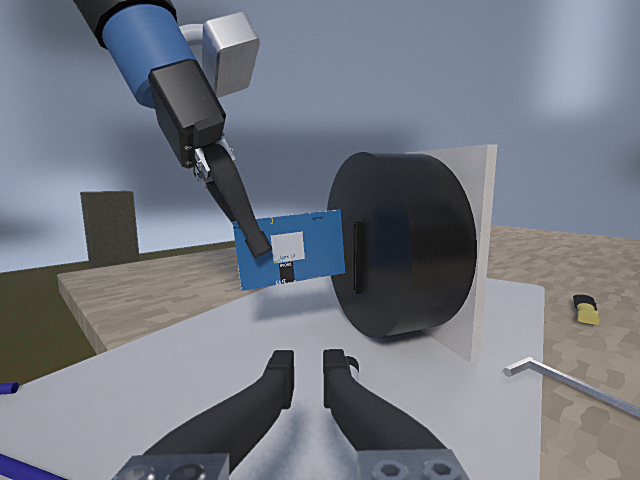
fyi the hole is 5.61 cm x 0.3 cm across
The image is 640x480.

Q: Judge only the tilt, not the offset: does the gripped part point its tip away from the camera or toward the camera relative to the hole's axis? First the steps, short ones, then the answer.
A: If it were straight, the gripped part would be seen about 66° from end-on
It's seen about 70° from end-on
Its tail end leans 70 - 66 = 4° away from the camera, so its tip points toward the camera
Answer: Toward

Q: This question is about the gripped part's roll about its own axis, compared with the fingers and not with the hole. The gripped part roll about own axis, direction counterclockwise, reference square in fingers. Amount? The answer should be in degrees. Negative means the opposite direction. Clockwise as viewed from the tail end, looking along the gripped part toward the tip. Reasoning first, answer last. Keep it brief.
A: Across its tip, its midline runs from x=340, y=210 to x=345, y=271
Square in the fingers, that would run from x=338, y=211 to x=347, y=272
So it's rolled about 14° clockwise
Answer: -14

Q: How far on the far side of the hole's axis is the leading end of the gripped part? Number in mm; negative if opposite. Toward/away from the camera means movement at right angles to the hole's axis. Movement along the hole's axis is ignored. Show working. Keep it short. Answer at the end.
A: Tip at x=342, y=241, hole at x=354, y=258
Gap along the axis ≈ 8.2 mm
Pushed straight in, it lands at x=351, y=240
Its miss has a component of 0.7 px away from the camera
Scale that way ≈ 0.52 px/mm
Offset = 0.7 / 0.52 = 1.3 mm
Answer: +1.3

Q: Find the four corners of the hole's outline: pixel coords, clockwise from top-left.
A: x=353, y=224, x=355, y=225, x=354, y=291, x=352, y=290

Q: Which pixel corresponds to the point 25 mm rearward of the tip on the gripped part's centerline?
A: x=314, y=245

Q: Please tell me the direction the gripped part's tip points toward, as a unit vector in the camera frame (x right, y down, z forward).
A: [0.95, -0.13, 0.30]

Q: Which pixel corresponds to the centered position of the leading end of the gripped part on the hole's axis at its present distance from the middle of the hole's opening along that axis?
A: x=345, y=259
